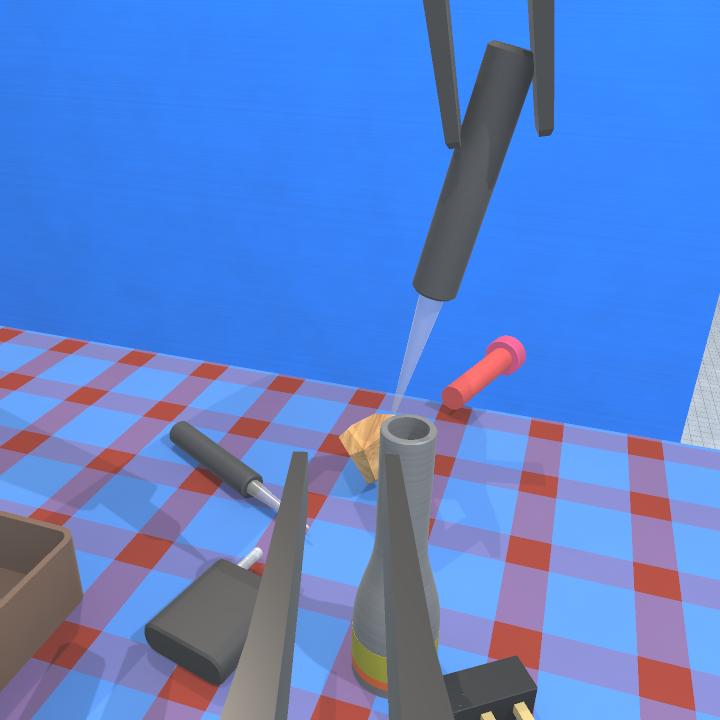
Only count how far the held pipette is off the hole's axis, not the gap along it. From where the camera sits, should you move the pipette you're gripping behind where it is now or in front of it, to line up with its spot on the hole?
In front
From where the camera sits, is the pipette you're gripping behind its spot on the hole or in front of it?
Behind
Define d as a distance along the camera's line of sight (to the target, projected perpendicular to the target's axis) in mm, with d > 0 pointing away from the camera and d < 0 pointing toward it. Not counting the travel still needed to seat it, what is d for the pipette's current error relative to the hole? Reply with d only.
4.9
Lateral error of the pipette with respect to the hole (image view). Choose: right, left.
Left
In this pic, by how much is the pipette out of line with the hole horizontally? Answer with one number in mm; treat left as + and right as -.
+4.8 mm
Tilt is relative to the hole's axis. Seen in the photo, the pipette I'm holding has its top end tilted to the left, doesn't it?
No
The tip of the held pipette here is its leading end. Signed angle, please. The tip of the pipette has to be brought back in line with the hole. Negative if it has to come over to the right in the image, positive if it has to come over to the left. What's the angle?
-13°
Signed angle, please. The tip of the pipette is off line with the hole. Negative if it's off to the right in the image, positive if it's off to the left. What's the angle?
13°
